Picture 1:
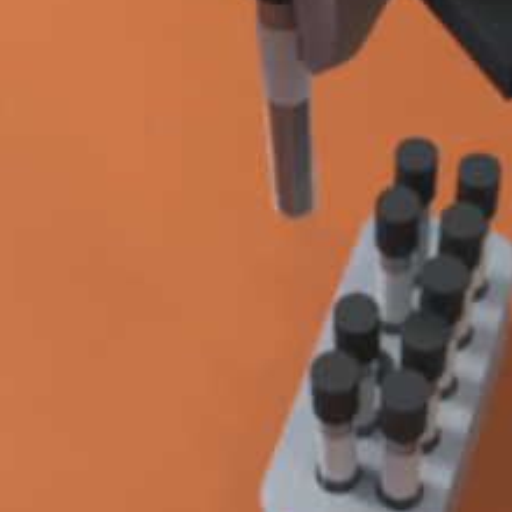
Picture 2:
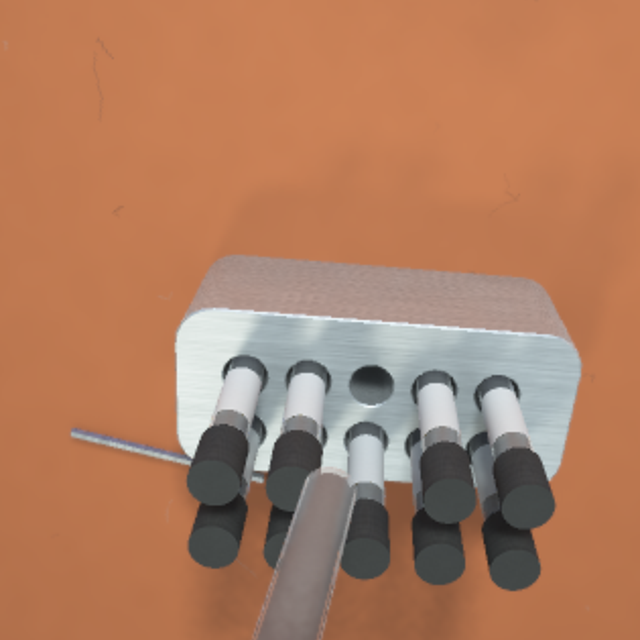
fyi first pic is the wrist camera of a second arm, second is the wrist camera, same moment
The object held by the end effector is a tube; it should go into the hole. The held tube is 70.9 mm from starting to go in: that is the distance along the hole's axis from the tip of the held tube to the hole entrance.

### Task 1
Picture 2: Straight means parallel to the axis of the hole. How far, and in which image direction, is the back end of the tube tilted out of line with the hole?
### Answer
7.0° to the left

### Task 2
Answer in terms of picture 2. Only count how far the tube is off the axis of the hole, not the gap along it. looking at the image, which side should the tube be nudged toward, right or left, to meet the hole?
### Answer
right

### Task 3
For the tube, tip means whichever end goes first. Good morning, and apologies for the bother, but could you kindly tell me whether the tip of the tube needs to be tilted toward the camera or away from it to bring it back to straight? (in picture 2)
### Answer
Away

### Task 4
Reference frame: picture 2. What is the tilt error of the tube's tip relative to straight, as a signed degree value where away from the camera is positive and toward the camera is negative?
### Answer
-2.6°

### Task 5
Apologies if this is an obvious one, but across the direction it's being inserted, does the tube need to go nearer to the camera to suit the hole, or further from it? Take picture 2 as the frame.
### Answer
further

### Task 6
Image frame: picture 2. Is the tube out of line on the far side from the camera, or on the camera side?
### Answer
On the camera side, 15.7 mm.
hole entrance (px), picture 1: (376, 367)
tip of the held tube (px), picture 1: (295, 205)
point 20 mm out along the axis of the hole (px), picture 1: (377, 324)
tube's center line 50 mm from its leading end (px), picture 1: (285, 62)
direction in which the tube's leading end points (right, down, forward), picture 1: [-0.06, 0.44, 0.89]
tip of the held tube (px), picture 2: (331, 486)
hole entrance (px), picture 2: (371, 386)
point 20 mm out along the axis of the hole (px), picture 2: (371, 425)
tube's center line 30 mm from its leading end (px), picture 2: (294, 614)
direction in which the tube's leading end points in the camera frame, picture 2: [0.15, -0.52, 0.84]
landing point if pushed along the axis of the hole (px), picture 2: (343, 323)
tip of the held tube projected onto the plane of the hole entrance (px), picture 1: (308, 377)

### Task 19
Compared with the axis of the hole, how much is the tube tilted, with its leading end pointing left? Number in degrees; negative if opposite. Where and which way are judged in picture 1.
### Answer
0.4

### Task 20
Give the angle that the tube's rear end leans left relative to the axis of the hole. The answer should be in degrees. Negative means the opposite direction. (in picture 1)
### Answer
-0.4
